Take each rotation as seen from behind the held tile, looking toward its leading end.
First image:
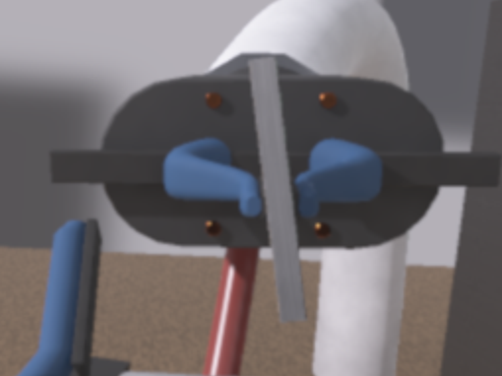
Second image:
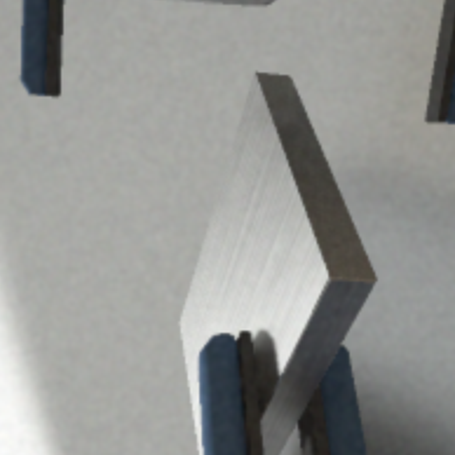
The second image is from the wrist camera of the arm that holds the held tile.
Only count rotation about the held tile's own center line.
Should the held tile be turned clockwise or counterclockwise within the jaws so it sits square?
Counterclockwise

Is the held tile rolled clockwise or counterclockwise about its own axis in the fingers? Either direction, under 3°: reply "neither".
Clockwise
